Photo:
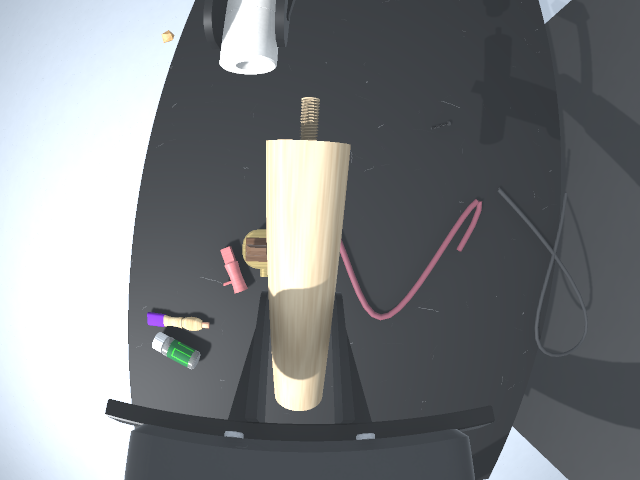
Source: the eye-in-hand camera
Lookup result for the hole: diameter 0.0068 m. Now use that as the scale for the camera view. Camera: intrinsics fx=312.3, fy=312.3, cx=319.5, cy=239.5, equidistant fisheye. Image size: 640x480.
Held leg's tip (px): (310, 98)
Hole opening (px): (248, 65)
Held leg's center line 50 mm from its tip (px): (303, 251)
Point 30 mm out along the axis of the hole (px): (241, 171)
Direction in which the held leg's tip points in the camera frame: [0.05, -0.96, -0.26]
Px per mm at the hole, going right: 3.6
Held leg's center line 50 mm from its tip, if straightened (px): (304, 254)
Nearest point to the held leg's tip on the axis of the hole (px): (246, 85)
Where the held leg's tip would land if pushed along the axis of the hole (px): (311, 81)
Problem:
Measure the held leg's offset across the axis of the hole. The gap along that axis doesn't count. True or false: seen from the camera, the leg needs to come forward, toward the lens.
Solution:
True
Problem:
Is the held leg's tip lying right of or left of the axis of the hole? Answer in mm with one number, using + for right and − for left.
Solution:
19.2
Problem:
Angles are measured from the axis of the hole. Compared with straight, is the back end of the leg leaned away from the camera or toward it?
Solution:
Away from the camera
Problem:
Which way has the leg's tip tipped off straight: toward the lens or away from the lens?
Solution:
Toward the lens, by 4°.
